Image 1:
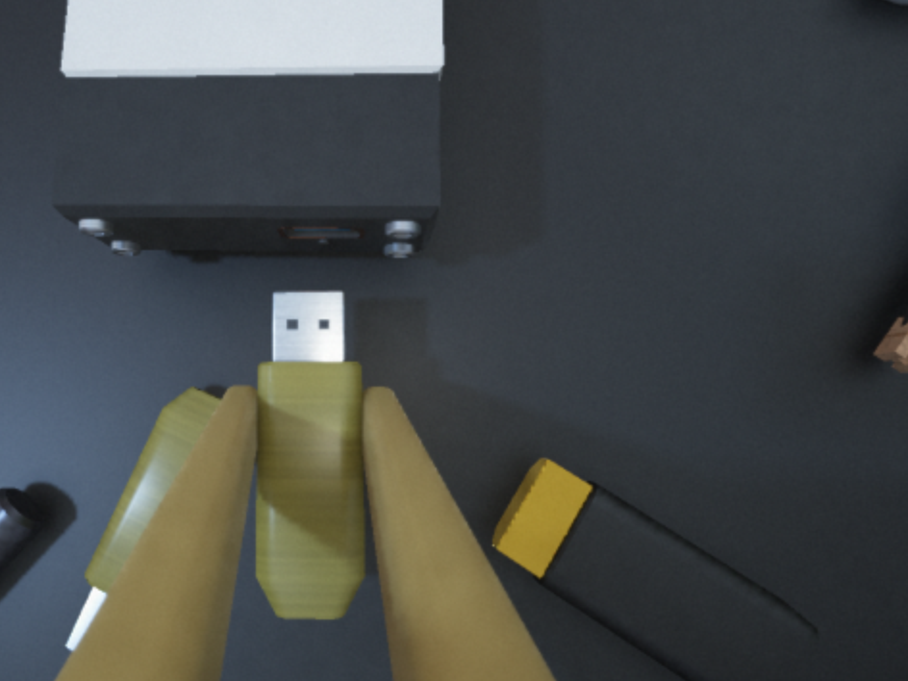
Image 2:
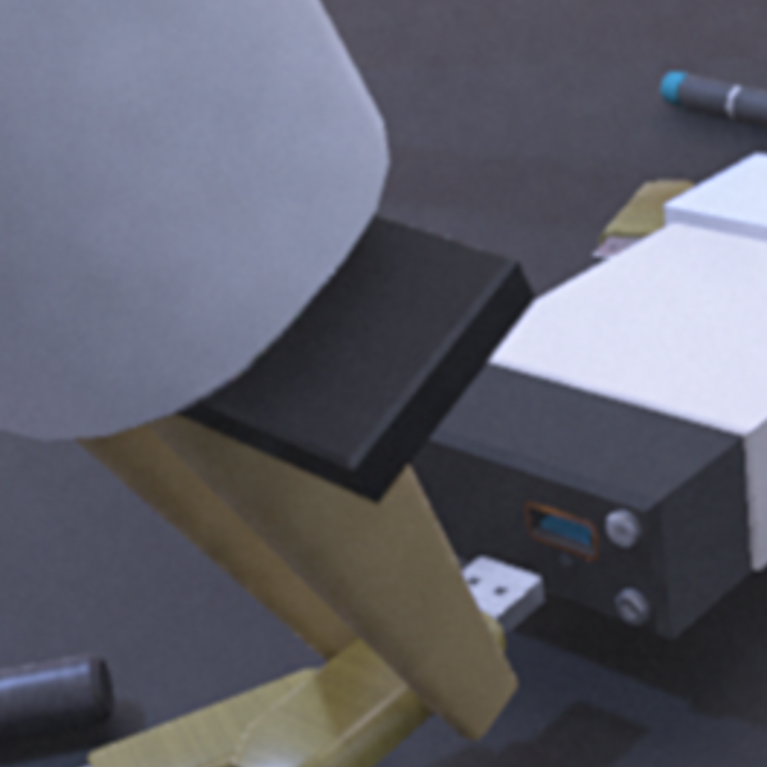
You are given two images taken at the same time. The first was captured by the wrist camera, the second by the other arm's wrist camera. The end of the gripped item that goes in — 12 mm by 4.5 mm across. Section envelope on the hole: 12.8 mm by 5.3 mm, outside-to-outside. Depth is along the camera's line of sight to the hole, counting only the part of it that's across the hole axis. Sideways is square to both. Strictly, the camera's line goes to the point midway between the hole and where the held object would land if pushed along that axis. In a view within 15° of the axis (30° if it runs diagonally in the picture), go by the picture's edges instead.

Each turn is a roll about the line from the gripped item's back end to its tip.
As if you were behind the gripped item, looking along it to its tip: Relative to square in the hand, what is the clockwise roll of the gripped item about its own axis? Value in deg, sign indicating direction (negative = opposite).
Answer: -5
